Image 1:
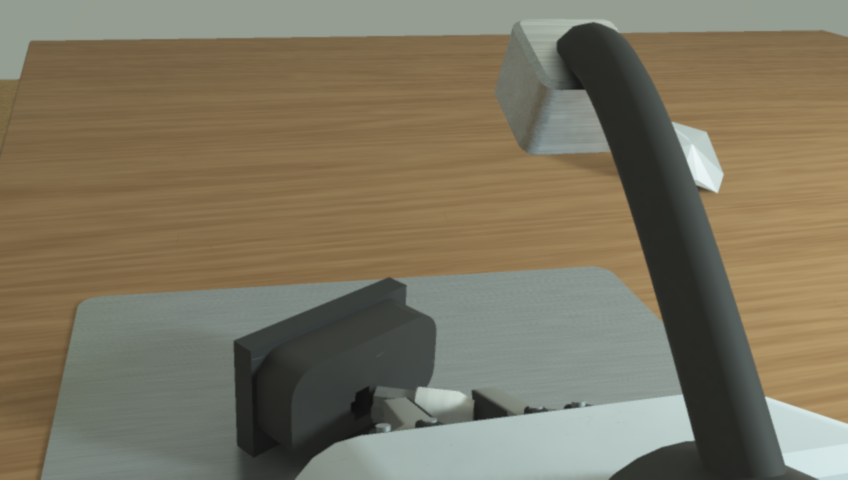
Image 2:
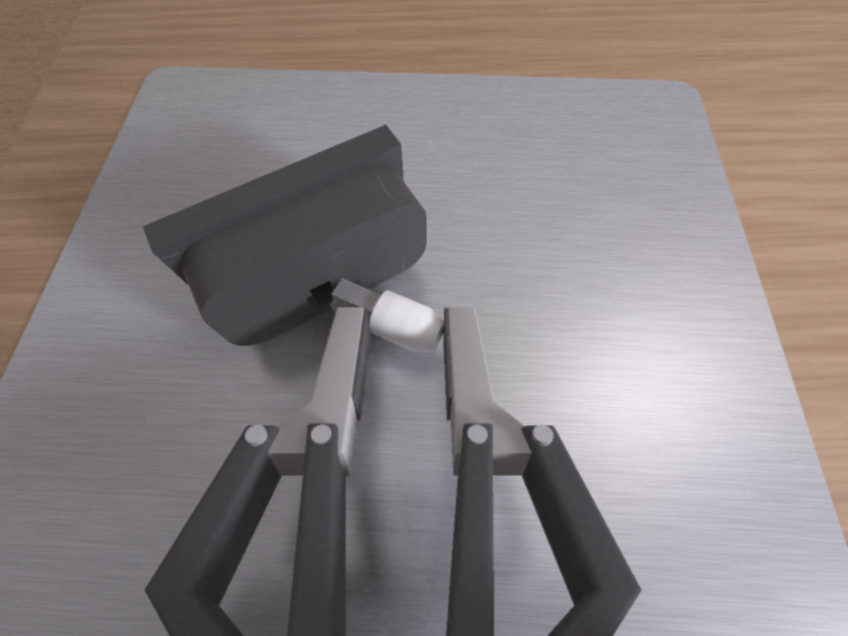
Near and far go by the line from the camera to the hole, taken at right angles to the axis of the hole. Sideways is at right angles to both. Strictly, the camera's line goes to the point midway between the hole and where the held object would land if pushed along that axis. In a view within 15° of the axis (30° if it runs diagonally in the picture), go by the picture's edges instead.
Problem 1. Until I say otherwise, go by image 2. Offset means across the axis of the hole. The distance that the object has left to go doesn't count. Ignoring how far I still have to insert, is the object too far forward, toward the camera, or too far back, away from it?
It's too far back.
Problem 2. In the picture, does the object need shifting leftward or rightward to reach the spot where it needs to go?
It needs shifting leftward.
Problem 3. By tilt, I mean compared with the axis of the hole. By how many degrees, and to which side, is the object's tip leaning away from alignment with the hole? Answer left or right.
34 degrees, left
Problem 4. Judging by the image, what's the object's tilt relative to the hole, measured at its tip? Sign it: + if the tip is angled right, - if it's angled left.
-34°
